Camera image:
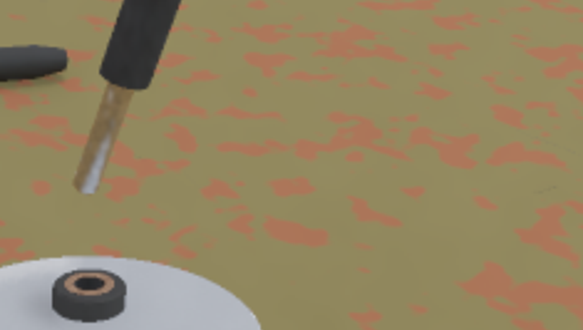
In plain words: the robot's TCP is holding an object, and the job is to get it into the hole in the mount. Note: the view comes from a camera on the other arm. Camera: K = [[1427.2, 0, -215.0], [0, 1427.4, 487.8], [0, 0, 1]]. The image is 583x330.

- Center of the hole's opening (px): (89, 283)
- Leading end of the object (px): (83, 189)
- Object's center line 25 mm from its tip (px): (141, 31)
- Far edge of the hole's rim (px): (89, 276)
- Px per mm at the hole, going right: 6.9
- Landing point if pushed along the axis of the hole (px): (82, 251)
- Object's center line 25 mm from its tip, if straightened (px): (88, 23)

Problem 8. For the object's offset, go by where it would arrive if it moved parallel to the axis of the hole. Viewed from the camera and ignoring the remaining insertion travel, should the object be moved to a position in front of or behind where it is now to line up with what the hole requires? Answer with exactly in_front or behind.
in_front

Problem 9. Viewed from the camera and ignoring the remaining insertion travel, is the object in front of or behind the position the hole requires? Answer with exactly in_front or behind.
behind

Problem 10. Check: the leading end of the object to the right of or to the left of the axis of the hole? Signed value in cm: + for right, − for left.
-0.12

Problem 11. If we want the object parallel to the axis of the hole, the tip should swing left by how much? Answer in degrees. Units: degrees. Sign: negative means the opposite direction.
-17

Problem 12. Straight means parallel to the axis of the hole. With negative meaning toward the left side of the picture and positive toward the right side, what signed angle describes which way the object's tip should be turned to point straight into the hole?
+17°
